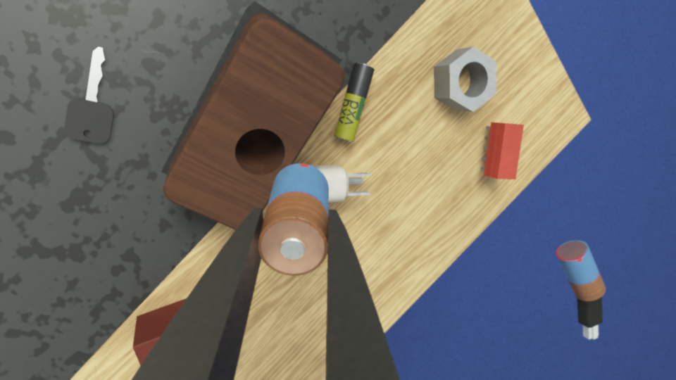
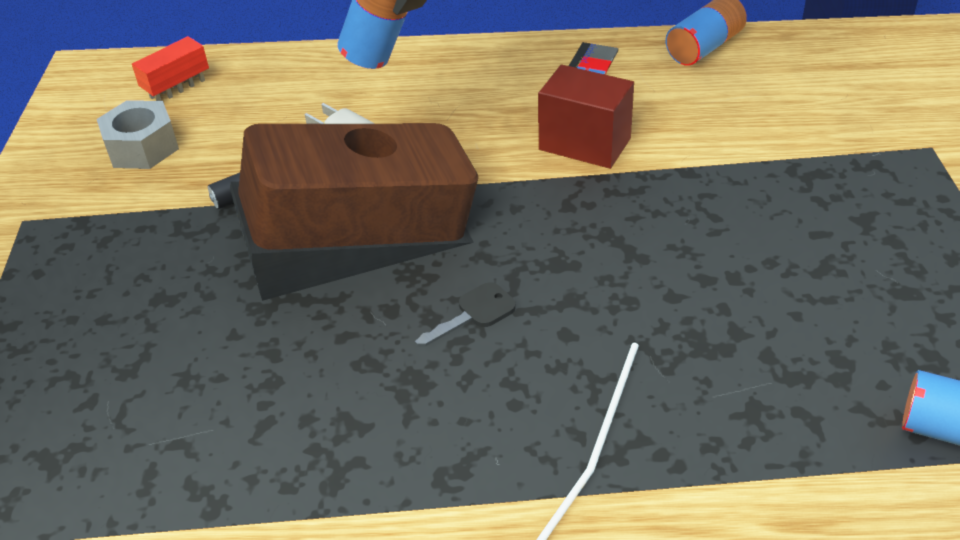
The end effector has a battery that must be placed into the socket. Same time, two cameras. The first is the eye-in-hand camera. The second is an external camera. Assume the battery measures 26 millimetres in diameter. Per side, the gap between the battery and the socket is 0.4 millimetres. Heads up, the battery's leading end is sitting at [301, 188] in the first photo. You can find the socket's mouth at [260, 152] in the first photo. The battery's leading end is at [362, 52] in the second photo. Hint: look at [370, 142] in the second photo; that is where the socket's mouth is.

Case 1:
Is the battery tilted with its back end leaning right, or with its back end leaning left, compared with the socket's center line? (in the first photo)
Left
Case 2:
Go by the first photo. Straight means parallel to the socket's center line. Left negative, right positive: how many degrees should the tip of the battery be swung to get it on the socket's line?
-11°
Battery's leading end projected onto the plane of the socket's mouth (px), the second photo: [350, 125]
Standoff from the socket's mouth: 0.0422 m
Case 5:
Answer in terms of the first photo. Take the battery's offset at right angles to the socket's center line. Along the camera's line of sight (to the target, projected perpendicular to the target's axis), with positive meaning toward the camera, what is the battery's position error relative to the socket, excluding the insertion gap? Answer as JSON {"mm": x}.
{"mm": -6.0}
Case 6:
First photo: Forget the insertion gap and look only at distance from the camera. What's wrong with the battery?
Too far from the camera.
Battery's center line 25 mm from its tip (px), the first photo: [297, 214]
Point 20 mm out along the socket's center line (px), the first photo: [262, 166]
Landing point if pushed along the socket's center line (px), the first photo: [290, 156]
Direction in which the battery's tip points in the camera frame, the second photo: [-0.37, 0.66, 0.66]
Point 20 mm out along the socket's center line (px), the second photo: [376, 108]
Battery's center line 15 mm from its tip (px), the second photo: [372, 27]
